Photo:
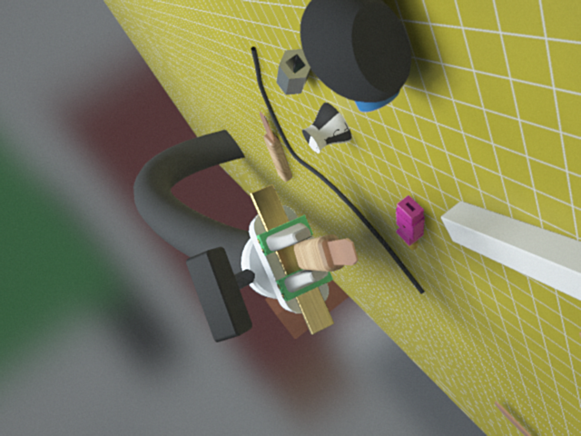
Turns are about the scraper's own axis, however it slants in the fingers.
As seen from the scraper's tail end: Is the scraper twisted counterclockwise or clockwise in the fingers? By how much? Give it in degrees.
counterclockwise, 7°
